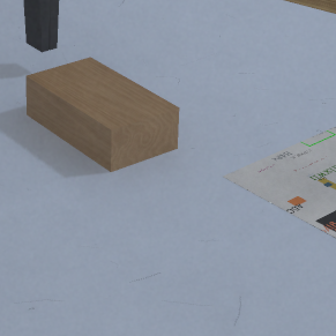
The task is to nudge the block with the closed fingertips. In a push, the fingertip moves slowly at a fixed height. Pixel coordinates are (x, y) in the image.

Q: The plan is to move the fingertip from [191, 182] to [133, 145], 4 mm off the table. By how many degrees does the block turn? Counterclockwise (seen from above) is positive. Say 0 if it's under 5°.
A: 0
